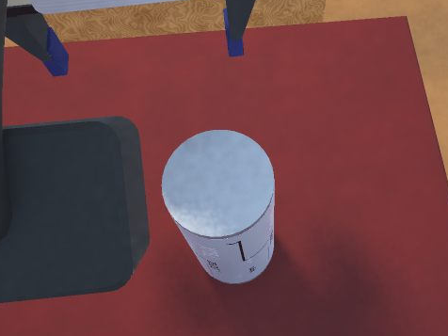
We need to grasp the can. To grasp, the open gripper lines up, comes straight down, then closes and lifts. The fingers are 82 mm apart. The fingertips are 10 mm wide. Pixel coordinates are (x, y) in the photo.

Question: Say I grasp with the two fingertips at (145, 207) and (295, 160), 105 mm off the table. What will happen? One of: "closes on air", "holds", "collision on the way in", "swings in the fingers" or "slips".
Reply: holds
